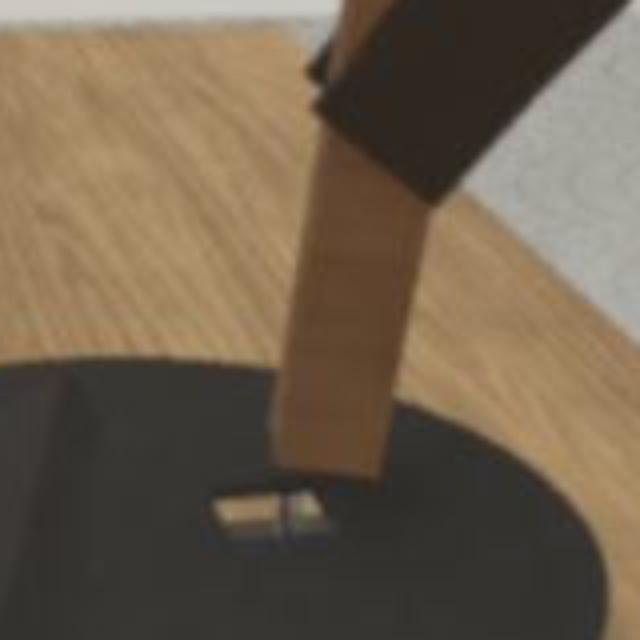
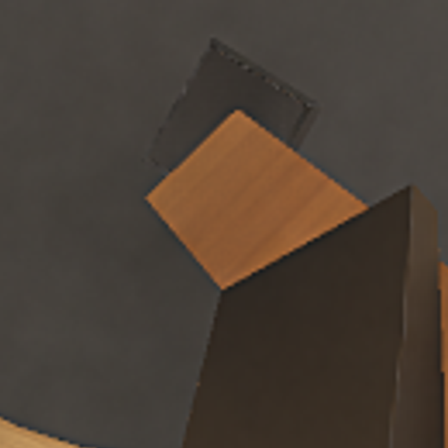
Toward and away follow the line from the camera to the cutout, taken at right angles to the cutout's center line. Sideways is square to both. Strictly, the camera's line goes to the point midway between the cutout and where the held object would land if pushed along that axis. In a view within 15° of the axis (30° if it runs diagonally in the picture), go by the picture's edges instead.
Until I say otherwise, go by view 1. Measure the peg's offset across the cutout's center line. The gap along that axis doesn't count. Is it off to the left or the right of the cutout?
right

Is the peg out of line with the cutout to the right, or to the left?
right

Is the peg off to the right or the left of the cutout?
It's off to the right.

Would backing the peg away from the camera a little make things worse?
Yes

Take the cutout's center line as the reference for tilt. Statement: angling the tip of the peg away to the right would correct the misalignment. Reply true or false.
true

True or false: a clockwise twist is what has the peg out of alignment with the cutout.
True

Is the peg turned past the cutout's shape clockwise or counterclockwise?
clockwise

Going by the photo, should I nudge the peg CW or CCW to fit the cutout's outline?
Nudge it 15° CCW.
